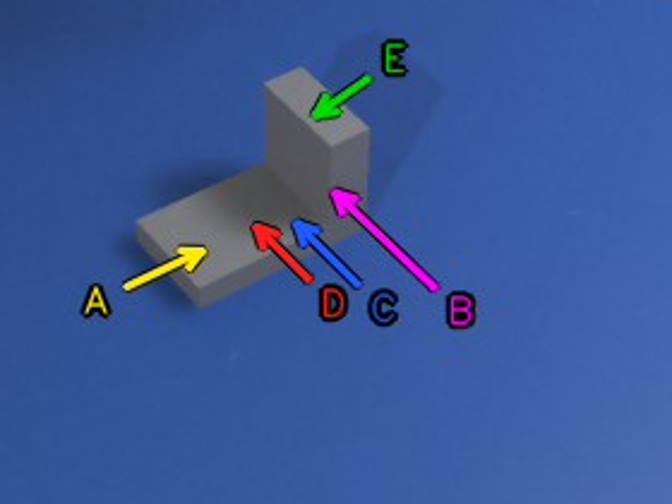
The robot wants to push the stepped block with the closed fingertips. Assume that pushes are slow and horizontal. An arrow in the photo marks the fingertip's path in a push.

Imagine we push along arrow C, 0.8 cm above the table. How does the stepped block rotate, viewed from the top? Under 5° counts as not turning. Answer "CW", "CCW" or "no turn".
no turn
